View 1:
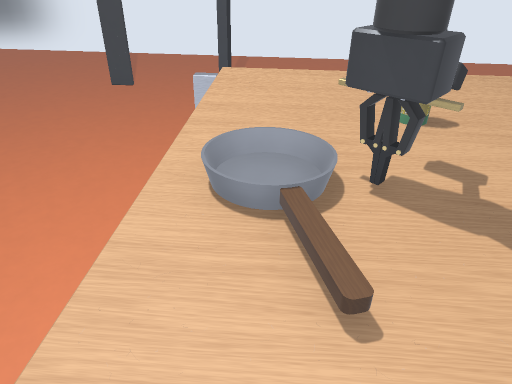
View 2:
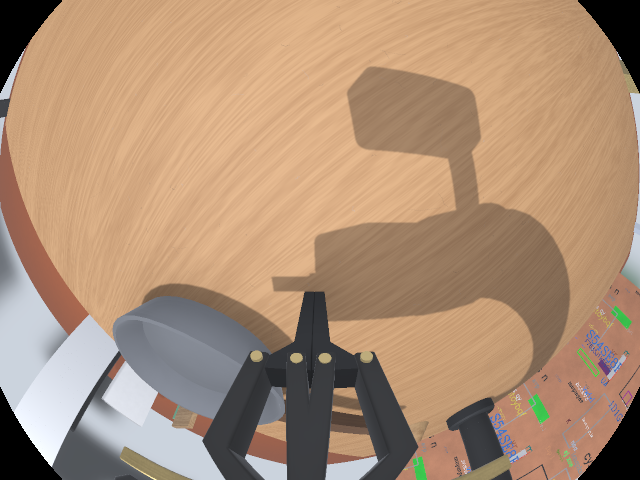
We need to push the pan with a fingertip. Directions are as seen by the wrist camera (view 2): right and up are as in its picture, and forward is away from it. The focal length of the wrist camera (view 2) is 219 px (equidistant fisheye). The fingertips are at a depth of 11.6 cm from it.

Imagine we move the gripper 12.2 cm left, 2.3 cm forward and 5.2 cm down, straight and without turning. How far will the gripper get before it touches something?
About 3.6 cm

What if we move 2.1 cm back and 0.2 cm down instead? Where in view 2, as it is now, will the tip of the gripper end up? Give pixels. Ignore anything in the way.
(313, 318)

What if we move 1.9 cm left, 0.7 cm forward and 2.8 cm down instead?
(284, 342)
